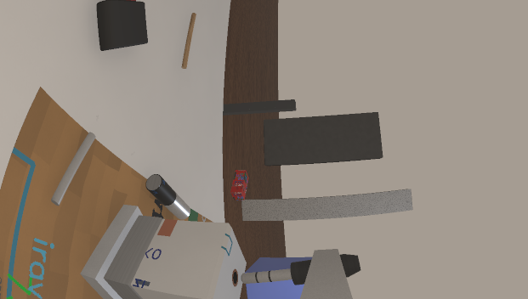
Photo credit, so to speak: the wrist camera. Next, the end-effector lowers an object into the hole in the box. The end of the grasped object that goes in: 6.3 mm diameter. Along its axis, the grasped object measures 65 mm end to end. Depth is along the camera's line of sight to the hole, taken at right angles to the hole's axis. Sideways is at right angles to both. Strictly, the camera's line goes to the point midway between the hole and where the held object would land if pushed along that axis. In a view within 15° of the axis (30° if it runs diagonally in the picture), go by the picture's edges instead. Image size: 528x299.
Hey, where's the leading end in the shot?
[242, 278]

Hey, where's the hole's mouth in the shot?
[235, 277]

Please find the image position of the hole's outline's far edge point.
[237, 277]

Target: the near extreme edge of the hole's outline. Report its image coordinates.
[233, 277]

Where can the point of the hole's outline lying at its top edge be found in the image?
[235, 271]

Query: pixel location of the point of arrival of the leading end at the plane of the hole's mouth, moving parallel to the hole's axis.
[238, 278]

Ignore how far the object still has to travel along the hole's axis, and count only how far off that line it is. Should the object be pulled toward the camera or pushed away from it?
pulled

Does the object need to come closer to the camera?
Yes.

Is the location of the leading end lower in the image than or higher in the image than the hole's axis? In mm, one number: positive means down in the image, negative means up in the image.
+0.2

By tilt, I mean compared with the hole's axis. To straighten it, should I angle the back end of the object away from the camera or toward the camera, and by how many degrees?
Away from the camera, 6 degrees

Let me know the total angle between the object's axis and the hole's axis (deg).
9
